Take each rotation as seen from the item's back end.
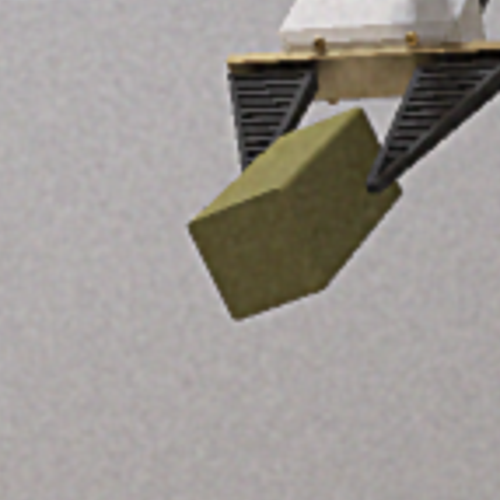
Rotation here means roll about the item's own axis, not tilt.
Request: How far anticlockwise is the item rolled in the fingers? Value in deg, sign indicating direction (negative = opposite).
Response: -19
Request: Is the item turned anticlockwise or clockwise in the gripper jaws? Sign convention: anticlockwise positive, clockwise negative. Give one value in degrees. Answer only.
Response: -19
